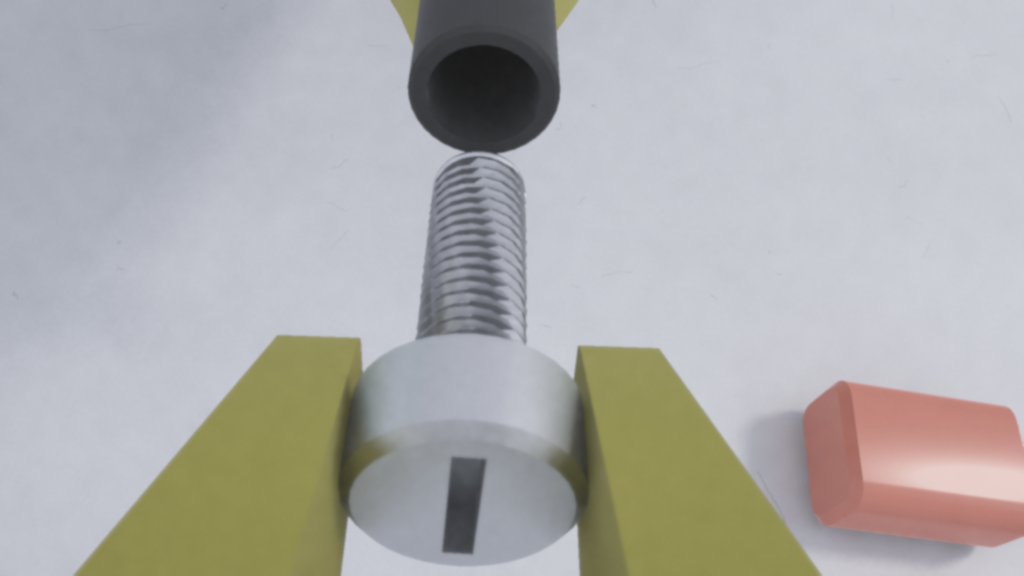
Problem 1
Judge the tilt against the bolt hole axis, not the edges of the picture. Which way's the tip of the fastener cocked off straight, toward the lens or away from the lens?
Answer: Away
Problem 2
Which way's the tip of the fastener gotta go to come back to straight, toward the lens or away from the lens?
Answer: Toward
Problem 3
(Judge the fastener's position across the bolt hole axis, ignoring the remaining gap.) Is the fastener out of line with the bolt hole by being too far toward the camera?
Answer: No
